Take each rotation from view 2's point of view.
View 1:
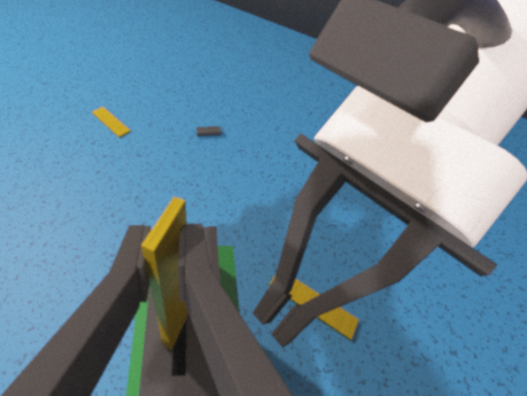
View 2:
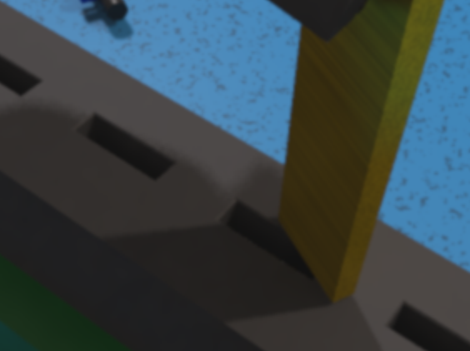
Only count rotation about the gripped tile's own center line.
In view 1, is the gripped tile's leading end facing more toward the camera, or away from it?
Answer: away
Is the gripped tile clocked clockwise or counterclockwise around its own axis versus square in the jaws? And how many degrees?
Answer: 26° clockwise
